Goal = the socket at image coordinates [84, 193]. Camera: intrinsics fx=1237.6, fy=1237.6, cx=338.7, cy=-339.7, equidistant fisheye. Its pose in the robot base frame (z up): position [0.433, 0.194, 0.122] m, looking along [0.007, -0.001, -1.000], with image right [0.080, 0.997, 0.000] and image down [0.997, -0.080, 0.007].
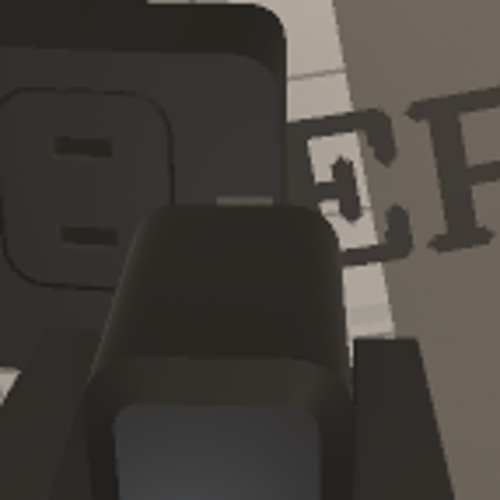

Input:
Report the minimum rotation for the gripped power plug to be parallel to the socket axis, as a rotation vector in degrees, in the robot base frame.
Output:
[2, 3, 0]

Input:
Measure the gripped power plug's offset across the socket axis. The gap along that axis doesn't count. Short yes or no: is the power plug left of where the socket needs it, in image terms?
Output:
No

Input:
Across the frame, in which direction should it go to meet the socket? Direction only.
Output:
left

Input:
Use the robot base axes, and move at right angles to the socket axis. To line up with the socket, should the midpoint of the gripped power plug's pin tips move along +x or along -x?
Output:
-x

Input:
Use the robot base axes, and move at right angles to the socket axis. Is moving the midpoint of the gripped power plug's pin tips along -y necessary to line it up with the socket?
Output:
Yes

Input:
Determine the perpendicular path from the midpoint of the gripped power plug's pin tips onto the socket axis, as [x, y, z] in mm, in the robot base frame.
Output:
[-4.2, -20.6, 0.0]

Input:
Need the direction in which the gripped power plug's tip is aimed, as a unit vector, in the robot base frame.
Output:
[0.05, -0.04, -1.00]

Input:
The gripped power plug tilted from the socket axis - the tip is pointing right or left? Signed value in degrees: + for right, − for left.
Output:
-0.8

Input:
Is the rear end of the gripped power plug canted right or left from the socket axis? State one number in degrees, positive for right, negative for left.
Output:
+0.8

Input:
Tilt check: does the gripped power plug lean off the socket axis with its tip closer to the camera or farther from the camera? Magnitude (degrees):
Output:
3.6° farther

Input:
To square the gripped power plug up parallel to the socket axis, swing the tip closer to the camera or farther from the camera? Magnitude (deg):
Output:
3.6° closer
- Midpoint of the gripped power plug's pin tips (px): (246, 249)
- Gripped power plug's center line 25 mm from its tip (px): (237, 349)
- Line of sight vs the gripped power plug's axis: 24.6°
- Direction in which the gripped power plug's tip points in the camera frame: [-0.03, 0.05, 1.00]
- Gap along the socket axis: 8.8 mm
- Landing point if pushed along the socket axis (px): (251, 218)
